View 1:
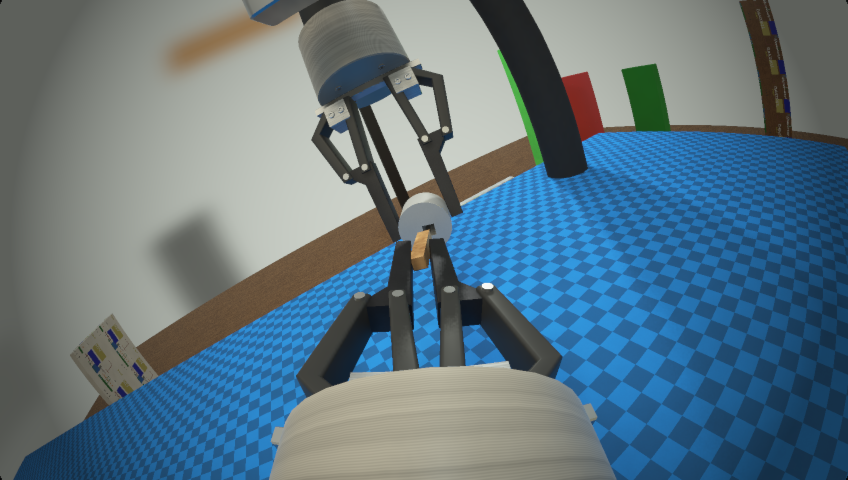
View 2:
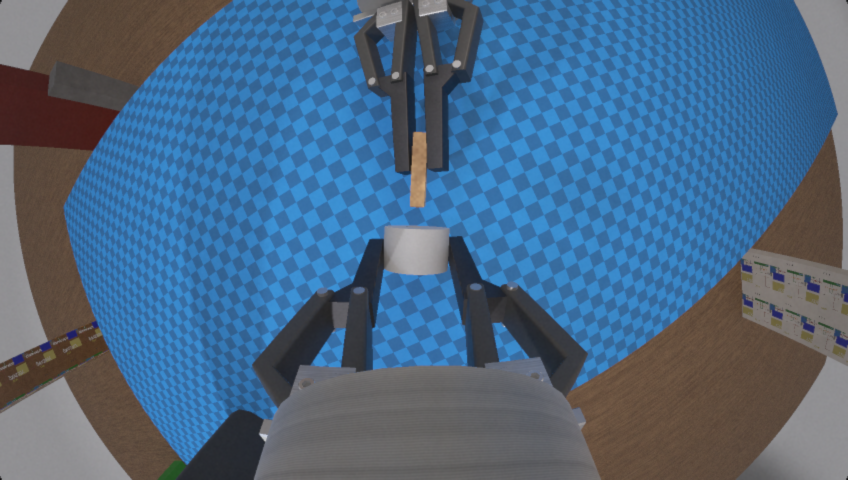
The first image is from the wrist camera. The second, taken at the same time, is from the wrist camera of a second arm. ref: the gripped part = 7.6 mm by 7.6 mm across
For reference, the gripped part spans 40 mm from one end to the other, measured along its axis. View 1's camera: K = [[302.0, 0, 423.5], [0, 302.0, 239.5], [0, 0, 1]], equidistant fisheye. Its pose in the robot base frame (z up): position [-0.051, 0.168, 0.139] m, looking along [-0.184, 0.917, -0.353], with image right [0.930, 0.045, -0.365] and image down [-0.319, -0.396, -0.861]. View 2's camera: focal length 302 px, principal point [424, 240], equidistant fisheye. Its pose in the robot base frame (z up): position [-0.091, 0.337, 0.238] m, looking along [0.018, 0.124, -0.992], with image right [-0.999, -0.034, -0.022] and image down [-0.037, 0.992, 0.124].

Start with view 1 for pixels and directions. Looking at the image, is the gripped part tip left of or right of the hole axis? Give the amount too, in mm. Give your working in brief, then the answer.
Tip at [425, 236], hole at [429, 230]
Gap along the axis ≈ 11.0 mm
Pushed straight in, it lands at [425, 229]
Its miss has a component of 3.6 px left
Scale that way ≈ 1.54 px/mm
Offset = 3.6 / 1.54 = 2.3 mm
Answer: Left, 2.3 mm
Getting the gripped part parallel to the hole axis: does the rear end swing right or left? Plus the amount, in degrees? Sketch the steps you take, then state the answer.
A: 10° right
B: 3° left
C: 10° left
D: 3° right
Tip at [425, 236]
30 mm back along its center line: [420, 255]
If it were straight, that would be at [423, 259]
The difference has a component of 3.2 px left
At about 1.9 px/mm, that's 3.2 / 1.9 = 1.7 mm
Its rear end leans asin(1.7 / 30) = 3° that way, so its tip points right
Answer: D
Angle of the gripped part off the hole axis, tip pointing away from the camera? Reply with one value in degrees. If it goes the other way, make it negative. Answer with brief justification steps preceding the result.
If it were straight, the gripped part would be seen about 24° from end-on
It's seen about 20° from end-on
Its rear end leans 24 - 20 = 4° towards the camera, so its tip points away from the camera
Answer: 4
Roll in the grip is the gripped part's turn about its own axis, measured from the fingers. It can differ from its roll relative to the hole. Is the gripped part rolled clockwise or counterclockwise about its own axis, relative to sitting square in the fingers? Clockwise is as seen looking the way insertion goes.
Counterclockwise
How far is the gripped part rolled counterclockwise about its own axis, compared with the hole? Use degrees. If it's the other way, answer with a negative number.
3
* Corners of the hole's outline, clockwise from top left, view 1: [421, 226], [433, 223], [436, 234], [424, 237]
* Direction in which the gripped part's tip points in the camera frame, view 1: [0.09, -0.35, 0.93]
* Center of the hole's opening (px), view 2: [413, 226]
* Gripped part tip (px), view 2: [417, 206]
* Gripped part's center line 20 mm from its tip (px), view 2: [419, 170]
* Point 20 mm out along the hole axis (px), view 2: [414, 190]
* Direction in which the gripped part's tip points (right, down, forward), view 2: [-0.05, 0.98, 0.19]
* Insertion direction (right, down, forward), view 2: [-0.04, 1.00, 0.09]
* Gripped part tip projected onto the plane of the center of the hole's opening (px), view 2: [416, 227]
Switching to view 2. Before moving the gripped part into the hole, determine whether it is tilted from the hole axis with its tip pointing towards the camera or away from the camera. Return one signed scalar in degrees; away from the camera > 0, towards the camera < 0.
6
